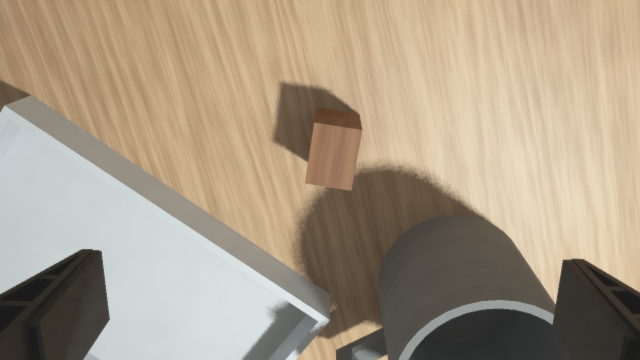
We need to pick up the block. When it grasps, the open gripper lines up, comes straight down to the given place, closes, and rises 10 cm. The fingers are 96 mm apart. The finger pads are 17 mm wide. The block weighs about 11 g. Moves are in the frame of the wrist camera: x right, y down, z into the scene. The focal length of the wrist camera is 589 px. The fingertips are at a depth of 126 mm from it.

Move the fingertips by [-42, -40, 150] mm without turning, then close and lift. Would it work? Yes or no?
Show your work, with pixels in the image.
Open fingertips: [133, 143] and [337, 146]
Their height above the table: 8 mm
Way in: a finger hits the block at [338, 143].
Answer: No
